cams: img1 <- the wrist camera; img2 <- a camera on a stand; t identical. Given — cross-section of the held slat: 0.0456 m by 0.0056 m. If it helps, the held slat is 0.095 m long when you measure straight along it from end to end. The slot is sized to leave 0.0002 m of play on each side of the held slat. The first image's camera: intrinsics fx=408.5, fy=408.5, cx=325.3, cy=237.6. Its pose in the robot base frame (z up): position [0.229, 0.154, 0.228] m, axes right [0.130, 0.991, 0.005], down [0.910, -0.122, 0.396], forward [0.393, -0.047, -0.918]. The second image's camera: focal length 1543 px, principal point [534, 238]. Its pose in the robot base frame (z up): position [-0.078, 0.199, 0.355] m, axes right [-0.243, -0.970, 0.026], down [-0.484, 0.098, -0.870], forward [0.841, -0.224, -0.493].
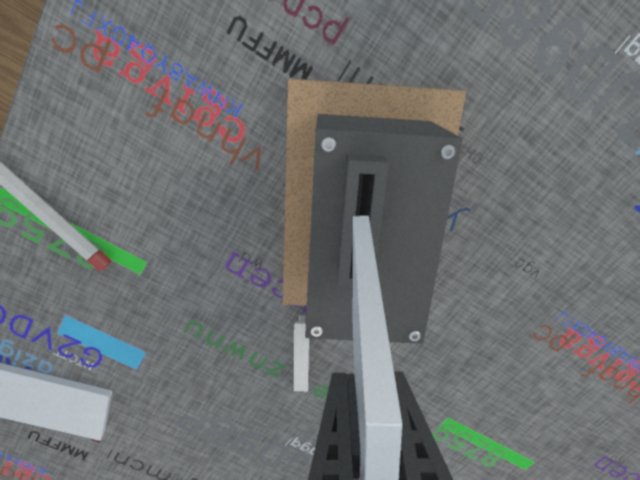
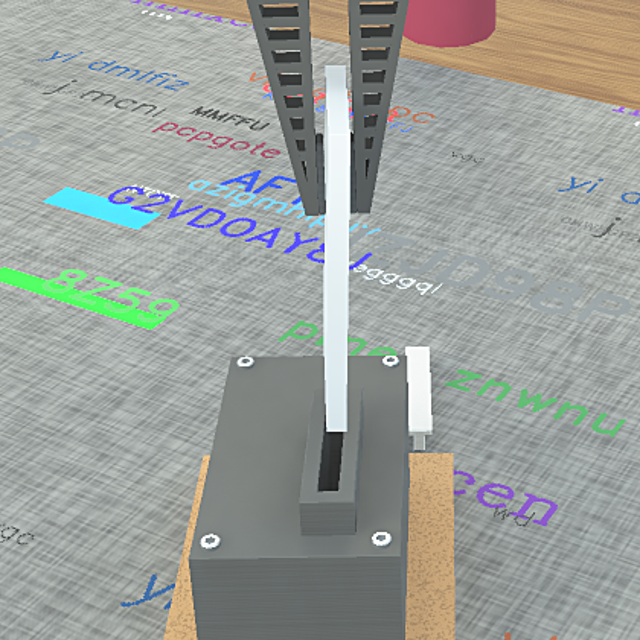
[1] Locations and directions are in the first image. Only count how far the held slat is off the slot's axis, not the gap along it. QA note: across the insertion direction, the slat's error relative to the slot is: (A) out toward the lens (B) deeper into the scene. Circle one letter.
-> B
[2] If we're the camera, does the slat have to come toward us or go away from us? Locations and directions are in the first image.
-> toward us
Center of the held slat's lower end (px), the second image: [334, 386]
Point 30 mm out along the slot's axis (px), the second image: [328, 357]
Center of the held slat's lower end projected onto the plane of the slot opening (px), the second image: [335, 415]
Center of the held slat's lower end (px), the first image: [360, 270]
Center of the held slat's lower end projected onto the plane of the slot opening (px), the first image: [357, 258]
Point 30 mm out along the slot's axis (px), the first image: [368, 263]
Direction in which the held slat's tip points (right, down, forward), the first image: [0.04, -0.39, 0.92]
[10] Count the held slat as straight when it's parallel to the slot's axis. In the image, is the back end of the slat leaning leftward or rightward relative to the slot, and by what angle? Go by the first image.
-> Leftward, 3°
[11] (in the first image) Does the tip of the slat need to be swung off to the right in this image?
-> No.
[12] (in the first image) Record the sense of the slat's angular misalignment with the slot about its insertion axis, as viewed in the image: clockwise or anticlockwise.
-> anticlockwise
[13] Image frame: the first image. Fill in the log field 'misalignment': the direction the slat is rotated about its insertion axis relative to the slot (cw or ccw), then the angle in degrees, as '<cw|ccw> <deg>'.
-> ccw 5
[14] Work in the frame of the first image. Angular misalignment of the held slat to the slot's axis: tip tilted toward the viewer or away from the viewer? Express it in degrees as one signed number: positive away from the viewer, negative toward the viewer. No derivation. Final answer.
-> 1
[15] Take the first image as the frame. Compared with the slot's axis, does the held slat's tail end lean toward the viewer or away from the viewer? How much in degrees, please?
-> 1 degree toward
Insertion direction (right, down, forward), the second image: [-0.03, 0.87, 0.49]
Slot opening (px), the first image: [361, 229]
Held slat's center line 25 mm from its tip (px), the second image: [335, 316]
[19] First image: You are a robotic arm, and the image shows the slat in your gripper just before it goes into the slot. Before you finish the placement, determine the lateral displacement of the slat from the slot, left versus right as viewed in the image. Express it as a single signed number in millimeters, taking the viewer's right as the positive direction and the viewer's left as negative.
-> -4 mm
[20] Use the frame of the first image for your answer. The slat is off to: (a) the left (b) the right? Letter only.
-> a
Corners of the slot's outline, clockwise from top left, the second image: [327, 396], [347, 396], [338, 490], [317, 490]
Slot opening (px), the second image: [332, 441]
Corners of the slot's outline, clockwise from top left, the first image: [359, 173], [375, 174], [363, 279], [349, 279]
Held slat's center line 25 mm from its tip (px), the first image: [362, 305]
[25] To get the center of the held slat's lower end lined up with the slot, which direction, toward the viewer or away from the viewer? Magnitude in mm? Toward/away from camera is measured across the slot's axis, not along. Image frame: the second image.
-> 13 mm toward
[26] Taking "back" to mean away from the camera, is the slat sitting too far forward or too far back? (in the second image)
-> too far back
